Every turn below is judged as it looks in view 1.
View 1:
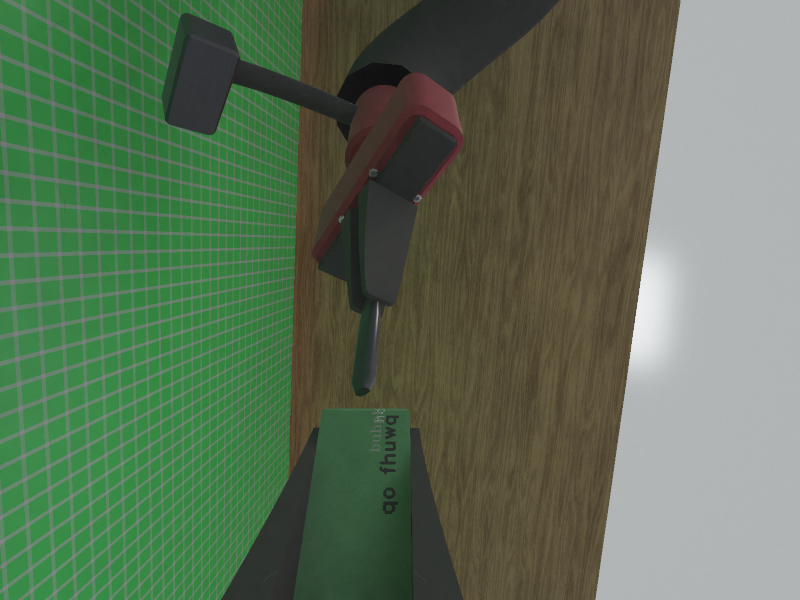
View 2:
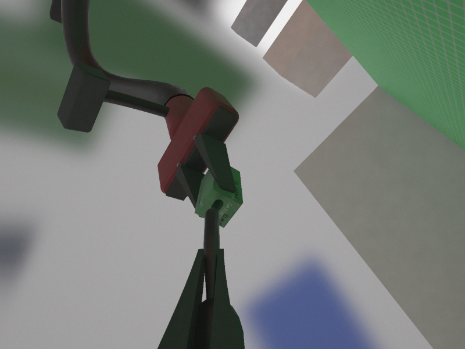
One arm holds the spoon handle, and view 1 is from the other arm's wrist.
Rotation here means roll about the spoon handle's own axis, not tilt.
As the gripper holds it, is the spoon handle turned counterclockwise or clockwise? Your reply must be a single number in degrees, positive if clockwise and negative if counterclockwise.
+13
